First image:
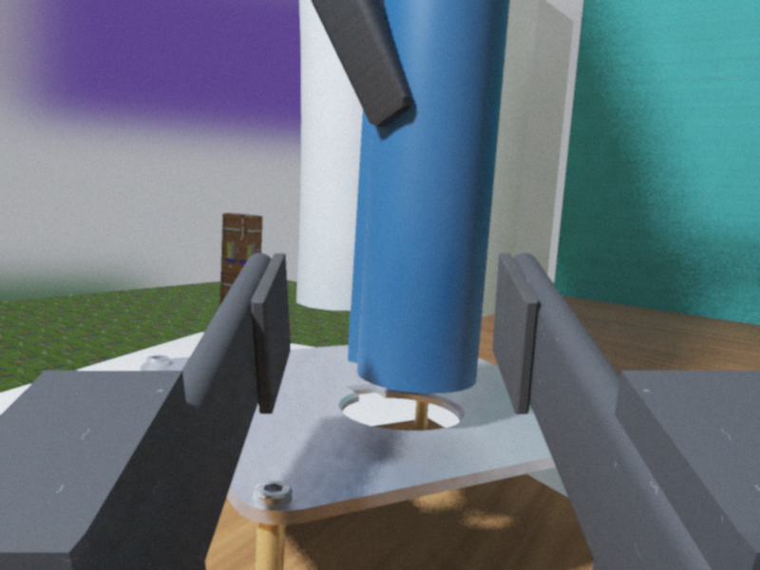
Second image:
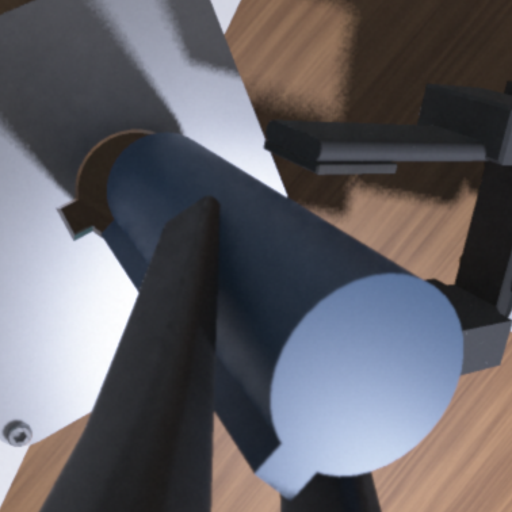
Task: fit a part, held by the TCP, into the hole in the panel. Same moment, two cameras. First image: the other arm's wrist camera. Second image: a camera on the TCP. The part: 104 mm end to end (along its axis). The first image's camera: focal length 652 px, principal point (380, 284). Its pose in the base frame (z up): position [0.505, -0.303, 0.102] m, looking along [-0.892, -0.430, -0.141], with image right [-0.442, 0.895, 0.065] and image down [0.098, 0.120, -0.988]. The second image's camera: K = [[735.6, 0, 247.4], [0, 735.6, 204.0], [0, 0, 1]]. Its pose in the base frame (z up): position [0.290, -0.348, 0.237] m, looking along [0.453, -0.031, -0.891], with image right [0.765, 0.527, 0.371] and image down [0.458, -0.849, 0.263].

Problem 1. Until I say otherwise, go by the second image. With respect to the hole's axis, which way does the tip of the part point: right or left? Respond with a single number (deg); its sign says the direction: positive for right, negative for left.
0.0
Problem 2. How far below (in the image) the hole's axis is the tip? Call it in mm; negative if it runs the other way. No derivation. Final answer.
-2.1
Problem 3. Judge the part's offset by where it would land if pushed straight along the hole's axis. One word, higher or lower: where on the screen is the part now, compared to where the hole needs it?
higher
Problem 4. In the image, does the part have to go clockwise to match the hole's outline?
Yes.
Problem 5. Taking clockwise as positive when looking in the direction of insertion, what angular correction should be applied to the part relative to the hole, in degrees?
20.3°
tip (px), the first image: (416, 374)
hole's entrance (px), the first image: (401, 407)
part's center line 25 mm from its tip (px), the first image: (423, 275)
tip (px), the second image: (163, 188)
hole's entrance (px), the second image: (135, 188)
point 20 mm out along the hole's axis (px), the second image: (154, 208)
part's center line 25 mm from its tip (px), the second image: (192, 215)
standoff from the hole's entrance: 10.3 mm
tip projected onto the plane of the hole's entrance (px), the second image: (153, 179)
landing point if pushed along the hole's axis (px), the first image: (413, 414)
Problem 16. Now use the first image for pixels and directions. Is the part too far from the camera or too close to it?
Too close to the camera, by 4.5 mm.
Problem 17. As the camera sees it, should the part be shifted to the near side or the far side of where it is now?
the far side
